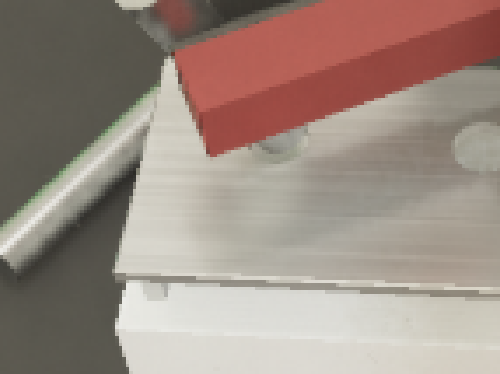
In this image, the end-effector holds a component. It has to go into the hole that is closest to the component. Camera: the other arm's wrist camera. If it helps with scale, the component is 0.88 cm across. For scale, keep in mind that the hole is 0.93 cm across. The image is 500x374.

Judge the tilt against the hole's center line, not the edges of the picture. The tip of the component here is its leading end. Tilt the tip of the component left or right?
Left
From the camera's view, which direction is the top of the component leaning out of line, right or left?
Left
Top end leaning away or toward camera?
toward
